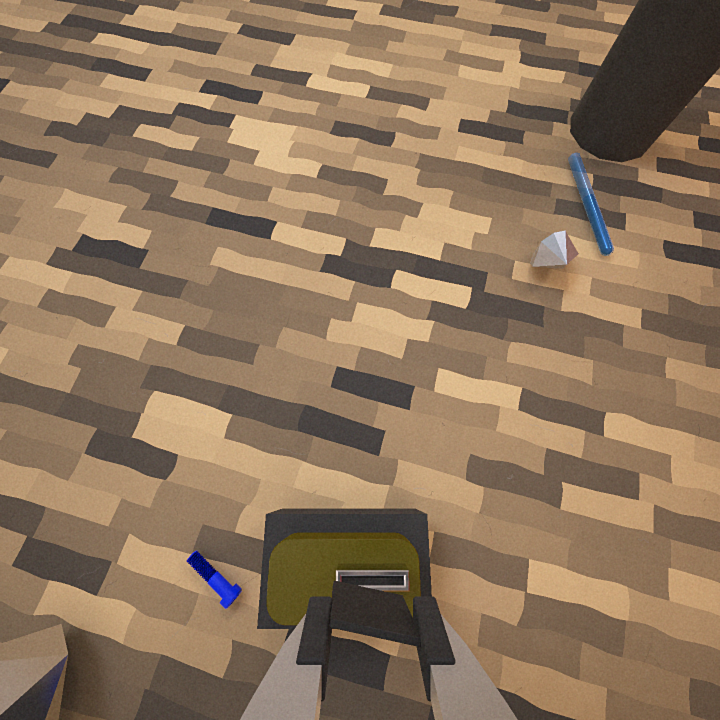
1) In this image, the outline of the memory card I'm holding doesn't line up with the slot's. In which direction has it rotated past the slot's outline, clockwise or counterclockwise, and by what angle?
Clockwise, 12°.
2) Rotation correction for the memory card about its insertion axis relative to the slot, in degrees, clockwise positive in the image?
-12
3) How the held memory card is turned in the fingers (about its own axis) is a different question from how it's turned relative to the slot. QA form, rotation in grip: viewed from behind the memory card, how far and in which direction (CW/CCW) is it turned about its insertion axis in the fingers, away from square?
12° CW
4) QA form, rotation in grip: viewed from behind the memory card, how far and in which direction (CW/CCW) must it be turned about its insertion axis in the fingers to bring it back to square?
12° CCW
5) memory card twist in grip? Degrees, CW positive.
+12°
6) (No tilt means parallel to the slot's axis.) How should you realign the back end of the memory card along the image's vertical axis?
Tilt it up
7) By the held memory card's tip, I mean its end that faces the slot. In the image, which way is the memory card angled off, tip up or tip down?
Tip up
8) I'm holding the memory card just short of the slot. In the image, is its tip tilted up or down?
Up
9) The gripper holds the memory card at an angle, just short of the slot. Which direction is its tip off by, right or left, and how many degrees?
Left, 3 degrees
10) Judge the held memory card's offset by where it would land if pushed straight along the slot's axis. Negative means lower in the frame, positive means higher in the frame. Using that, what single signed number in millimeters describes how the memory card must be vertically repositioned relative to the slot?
-2.3 mm
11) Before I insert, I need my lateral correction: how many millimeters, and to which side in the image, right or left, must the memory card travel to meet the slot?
2.6 mm, right
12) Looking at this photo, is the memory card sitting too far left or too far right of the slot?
It's sitting too far left.
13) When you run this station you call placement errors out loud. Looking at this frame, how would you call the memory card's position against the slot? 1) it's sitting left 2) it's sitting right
1
